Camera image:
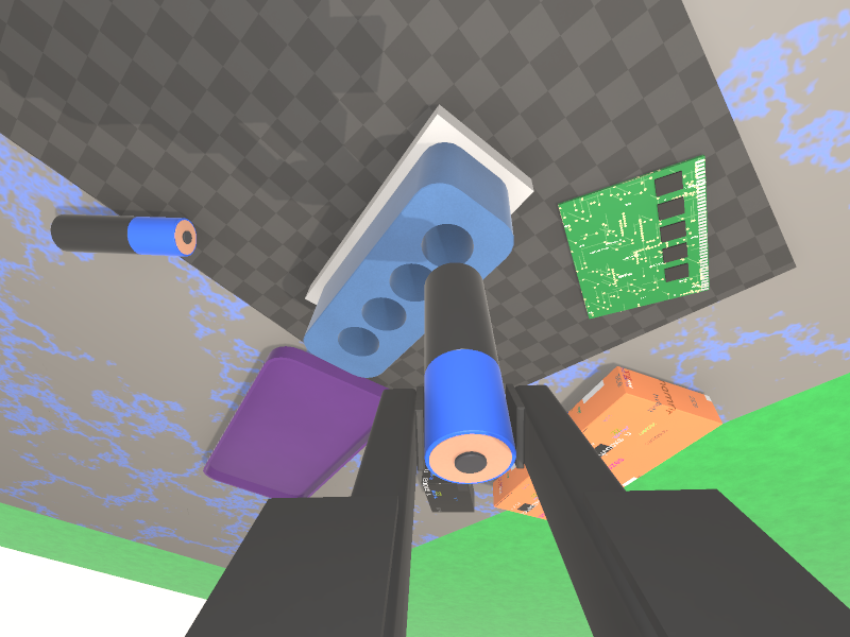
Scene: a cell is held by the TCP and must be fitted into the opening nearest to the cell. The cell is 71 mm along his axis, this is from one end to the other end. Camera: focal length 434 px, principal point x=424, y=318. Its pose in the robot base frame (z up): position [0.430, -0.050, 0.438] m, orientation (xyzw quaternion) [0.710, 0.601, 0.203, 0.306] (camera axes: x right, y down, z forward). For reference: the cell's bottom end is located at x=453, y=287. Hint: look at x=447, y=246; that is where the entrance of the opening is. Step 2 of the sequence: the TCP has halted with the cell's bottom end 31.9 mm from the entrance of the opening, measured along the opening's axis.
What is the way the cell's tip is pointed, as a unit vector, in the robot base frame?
[0.06, -0.10, -0.99]
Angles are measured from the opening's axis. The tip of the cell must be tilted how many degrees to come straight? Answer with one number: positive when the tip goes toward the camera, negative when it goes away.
+5°
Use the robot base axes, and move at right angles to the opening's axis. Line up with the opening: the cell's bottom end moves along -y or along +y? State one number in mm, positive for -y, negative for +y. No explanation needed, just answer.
4
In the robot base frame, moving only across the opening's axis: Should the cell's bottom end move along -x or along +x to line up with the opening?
+x
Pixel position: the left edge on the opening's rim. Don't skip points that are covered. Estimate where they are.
x=421, y=245
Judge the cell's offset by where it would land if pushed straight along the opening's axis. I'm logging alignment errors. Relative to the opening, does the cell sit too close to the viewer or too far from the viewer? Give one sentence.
It sits too close to the viewer.
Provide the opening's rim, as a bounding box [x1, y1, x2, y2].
[421, 223, 473, 268]
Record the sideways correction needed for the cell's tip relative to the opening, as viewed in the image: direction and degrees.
Right, 5°
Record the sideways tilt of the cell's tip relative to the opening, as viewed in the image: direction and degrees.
Left, 5°
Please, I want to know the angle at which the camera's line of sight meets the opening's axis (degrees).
34°
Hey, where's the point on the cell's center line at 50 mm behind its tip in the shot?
x=464, y=393
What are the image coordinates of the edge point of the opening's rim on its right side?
x=473, y=248
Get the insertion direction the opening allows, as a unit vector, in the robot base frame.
[0.00, 0.00, -1.00]
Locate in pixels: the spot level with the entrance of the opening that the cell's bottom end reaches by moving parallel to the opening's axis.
x=456, y=238
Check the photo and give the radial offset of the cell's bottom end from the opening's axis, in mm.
5 mm
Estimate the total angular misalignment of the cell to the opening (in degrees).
7°
